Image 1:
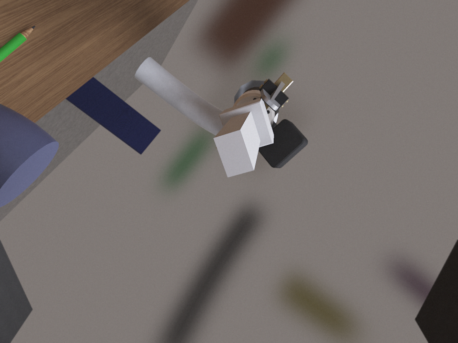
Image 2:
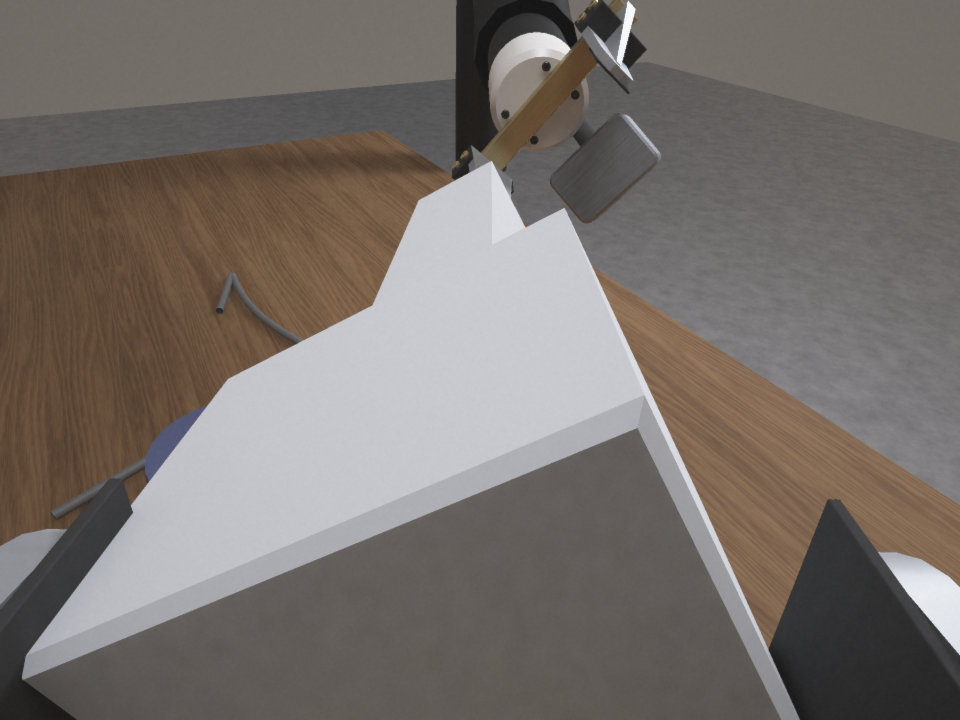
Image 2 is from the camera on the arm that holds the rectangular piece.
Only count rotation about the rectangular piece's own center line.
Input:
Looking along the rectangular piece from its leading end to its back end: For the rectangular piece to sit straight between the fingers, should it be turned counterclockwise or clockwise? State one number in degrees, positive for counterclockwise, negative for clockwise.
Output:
30
